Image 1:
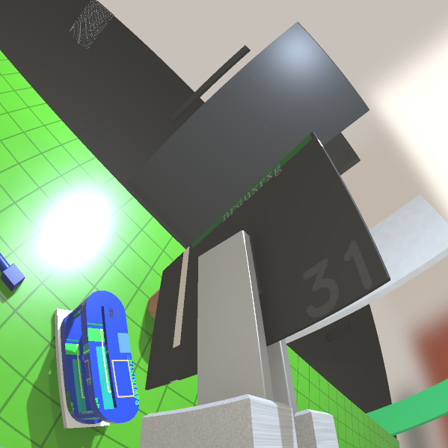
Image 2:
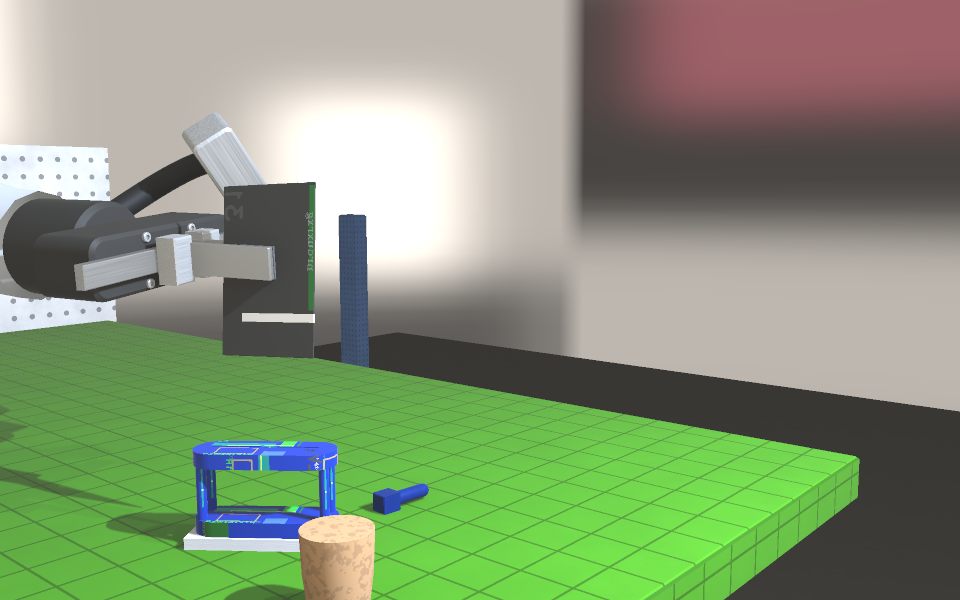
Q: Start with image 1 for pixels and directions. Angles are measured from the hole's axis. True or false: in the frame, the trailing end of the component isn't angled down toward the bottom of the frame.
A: True
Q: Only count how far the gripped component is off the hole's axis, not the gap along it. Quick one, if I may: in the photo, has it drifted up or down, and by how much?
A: Up, 2.7 mm
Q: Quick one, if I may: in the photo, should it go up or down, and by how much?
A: Down, 2.7 mm
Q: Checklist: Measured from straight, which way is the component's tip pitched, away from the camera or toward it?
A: The tip is pitched 6° away from the camera.
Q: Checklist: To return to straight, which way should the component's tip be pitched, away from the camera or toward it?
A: The tip should be pitched 6° toward the camera.
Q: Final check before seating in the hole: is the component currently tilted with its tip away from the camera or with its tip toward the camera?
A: It is tilted with its tip 6° away from the camera.
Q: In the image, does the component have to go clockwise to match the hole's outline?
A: No.
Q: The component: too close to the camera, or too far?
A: Too close
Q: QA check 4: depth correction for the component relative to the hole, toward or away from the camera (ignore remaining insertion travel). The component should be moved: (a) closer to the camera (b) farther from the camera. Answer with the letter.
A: b
